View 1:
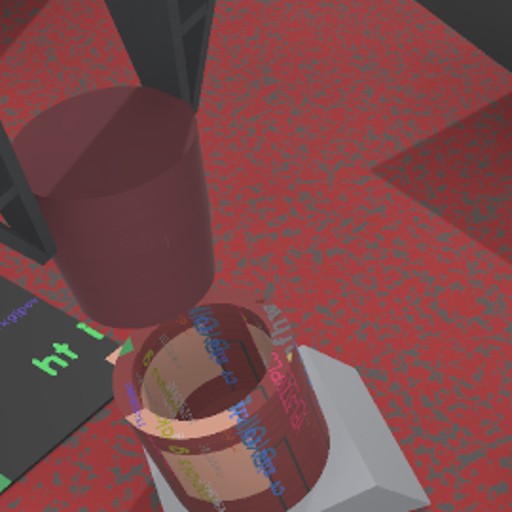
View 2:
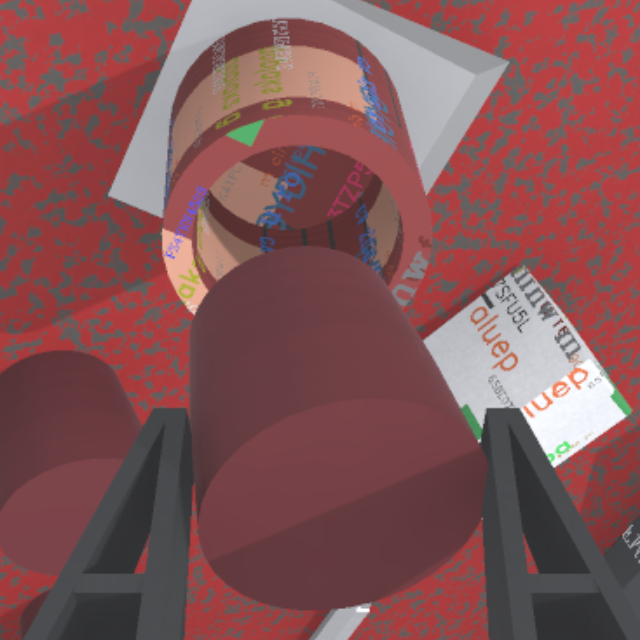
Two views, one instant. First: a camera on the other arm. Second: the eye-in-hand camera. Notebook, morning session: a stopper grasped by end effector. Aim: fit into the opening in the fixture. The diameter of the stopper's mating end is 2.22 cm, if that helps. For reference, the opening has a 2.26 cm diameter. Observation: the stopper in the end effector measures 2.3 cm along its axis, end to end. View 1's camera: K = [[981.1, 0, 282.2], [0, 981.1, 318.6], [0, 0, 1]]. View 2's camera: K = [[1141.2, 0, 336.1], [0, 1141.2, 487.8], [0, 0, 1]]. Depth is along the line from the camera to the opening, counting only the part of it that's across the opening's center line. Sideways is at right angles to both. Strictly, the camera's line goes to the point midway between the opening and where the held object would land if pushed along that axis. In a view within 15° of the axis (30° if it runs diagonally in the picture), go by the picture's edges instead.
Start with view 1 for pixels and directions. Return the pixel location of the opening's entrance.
[201, 359]

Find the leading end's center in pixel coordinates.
[145, 277]

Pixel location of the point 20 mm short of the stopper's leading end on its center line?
[108, 160]

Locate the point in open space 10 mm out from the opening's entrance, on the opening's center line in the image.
[179, 317]

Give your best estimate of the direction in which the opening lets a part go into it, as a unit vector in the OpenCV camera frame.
[0.25, 0.64, 0.73]

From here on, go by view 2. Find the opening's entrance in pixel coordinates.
[298, 245]

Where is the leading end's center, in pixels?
[294, 337]

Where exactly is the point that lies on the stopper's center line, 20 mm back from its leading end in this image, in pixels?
[338, 485]

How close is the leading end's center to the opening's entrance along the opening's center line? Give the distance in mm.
19.1 mm

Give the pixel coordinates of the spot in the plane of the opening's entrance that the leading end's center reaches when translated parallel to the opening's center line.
[285, 233]

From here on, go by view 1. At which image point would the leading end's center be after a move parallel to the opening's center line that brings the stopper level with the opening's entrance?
[189, 361]

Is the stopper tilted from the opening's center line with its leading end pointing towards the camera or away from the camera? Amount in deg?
towards, 1°

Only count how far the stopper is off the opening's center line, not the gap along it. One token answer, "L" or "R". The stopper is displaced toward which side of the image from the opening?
L

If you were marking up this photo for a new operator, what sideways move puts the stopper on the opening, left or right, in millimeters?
Right, 1.8 mm
